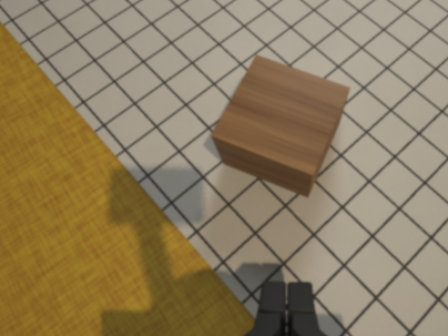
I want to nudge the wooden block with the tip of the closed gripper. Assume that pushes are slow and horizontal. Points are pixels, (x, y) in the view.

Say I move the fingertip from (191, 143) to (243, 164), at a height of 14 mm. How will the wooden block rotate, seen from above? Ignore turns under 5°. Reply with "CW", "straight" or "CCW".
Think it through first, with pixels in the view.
In the view, it goes mostly right.
The center of mass is at (282, 128).
The push's line passes below the center of mass.
Pushing right, below the center of mass, turns it counterclockwise.
Answer: CCW
